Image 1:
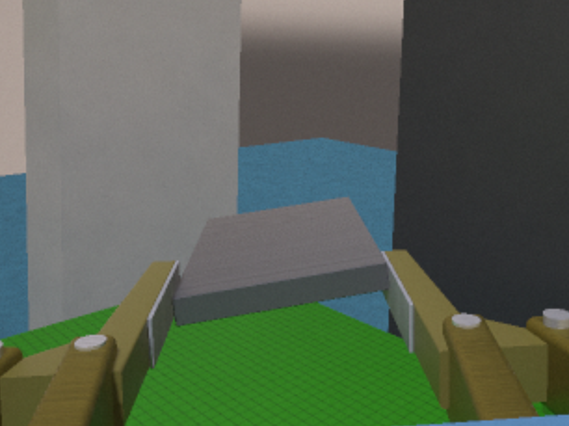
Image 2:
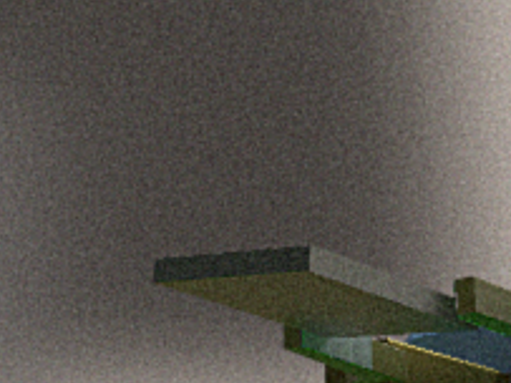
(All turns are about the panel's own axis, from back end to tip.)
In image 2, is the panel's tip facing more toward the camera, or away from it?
Toward
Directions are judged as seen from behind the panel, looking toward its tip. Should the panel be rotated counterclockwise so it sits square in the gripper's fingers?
No
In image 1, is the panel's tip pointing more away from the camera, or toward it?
Away
